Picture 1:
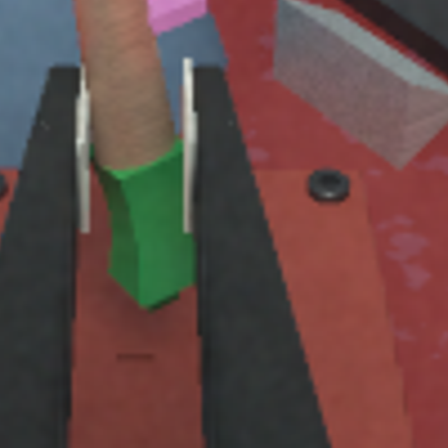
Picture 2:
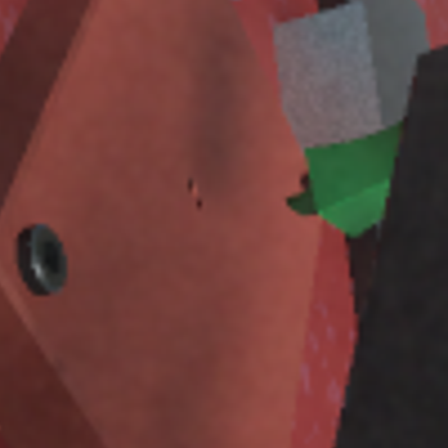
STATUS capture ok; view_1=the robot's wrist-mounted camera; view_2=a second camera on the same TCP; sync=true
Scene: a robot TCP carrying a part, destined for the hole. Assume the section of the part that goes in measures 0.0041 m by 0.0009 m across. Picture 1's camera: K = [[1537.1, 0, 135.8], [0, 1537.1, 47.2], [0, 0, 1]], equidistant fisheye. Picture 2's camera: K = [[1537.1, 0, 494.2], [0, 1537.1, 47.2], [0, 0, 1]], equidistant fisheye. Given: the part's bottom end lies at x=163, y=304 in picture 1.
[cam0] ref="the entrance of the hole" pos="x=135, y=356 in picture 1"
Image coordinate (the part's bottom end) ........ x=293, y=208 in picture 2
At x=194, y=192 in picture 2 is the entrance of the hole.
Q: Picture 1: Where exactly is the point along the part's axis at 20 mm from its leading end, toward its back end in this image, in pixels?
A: x=139, y=165
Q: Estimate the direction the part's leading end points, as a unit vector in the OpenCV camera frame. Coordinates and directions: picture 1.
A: [0.14, 0.85, 0.50]
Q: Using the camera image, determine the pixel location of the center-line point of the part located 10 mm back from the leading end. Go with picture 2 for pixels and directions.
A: x=372, y=176
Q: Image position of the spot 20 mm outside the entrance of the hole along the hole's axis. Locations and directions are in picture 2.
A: x=356, y=150
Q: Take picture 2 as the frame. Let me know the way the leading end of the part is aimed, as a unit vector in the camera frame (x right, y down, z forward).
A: [-0.90, 0.38, 0.21]
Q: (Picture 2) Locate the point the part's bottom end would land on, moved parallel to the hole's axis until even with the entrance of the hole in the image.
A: x=201, y=231
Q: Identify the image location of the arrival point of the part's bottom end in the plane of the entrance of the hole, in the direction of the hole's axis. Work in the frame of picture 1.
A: x=162, y=374
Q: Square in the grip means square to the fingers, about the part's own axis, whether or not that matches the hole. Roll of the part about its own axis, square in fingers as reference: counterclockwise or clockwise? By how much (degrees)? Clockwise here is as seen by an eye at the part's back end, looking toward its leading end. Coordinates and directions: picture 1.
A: Hard to tell from this view: somewhere between 18 degrees counterclockwise and 65 degrees counterclockwise. I'd look again from closer, or from another side.
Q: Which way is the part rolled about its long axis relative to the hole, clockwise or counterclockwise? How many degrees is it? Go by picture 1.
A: Can't tell exactly from this view: probably between 10 degrees clockwise and 37 degrees counterclockwise. I'd look again from closer, or from another side.
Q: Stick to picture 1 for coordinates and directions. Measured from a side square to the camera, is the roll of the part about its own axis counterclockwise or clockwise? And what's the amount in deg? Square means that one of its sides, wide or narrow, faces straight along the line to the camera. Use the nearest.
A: Hard to tell from this view: probably between 8 degrees counterclockwise and 54 degrees counterclockwise. A closer look or another angle would help.
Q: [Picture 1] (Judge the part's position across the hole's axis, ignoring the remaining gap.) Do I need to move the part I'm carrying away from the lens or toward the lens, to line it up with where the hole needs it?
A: I need to move it away from the lens.
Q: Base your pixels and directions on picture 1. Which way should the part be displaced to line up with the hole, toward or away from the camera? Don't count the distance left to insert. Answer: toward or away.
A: away
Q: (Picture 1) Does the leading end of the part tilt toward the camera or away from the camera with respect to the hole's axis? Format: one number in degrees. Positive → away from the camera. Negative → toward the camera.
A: -1
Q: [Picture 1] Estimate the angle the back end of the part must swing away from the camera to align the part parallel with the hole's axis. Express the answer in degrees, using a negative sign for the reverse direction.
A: -1
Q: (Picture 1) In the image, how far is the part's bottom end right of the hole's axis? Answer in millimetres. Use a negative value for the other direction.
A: 3.3
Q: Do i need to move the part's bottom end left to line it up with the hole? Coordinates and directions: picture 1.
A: yes
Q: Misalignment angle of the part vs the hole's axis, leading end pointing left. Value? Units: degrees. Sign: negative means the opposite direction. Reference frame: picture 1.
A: -8
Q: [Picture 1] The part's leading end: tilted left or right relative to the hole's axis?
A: right
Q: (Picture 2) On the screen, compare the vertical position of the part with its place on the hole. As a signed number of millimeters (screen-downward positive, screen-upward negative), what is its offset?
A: +4.4 mm
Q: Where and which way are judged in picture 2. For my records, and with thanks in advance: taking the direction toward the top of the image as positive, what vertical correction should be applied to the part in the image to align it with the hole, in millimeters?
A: +4.4 mm
